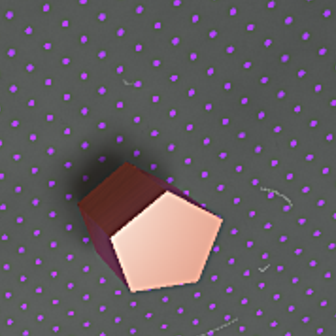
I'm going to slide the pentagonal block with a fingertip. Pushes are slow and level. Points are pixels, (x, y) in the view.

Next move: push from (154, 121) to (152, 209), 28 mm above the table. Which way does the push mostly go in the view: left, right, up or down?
down

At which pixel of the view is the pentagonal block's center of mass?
(144, 226)

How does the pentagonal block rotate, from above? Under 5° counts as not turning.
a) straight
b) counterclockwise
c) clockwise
a
